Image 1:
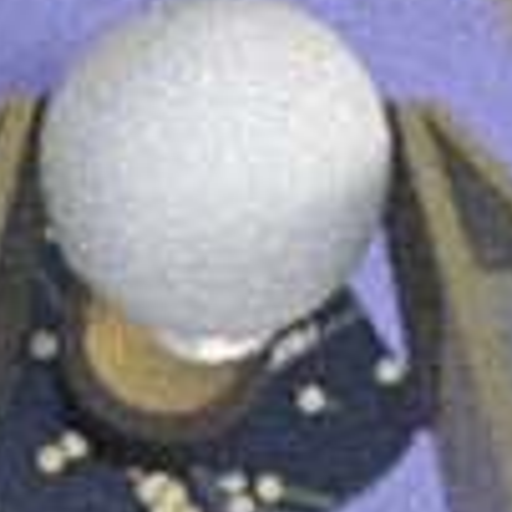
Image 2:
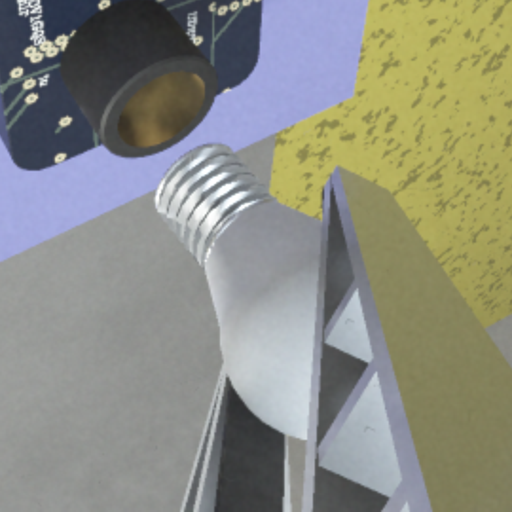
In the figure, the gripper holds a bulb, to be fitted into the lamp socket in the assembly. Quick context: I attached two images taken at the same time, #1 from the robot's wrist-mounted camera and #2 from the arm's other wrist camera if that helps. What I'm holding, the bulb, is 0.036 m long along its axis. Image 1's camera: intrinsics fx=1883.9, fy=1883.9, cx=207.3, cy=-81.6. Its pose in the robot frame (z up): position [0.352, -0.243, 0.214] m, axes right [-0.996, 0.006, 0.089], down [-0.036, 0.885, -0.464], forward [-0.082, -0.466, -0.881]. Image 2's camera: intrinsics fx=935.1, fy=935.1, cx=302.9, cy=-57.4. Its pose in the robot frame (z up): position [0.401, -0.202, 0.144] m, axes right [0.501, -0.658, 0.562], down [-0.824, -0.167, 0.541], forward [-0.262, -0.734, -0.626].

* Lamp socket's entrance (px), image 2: x=162, y=109
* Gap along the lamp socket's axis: 10.0 mm

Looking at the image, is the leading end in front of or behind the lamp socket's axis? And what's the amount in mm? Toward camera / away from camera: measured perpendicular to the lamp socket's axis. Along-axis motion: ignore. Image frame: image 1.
Behind, 1.3 mm
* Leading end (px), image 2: x=193, y=179

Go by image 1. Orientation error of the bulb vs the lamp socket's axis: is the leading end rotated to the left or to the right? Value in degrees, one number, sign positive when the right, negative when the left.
5

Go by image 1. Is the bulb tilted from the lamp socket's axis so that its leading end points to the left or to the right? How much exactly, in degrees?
Right, 5°
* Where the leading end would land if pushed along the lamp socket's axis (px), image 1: x=201, y=323
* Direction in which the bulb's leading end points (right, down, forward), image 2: [-0.61, -0.47, 0.64]
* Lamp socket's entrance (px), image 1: x=167, y=330
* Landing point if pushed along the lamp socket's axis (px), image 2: x=156, y=125
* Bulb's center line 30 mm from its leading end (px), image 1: x=214, y=133
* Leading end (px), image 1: x=213, y=285
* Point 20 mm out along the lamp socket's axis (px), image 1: x=187, y=250
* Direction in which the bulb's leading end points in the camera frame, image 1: [0.00, 0.47, 0.88]
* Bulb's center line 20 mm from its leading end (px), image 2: x=289, y=291
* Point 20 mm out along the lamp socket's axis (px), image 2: x=242, y=221

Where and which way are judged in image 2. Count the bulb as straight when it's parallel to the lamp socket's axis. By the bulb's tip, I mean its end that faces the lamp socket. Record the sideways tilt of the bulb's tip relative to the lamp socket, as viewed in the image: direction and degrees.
Left, 4°

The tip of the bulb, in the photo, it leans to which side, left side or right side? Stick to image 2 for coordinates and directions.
left
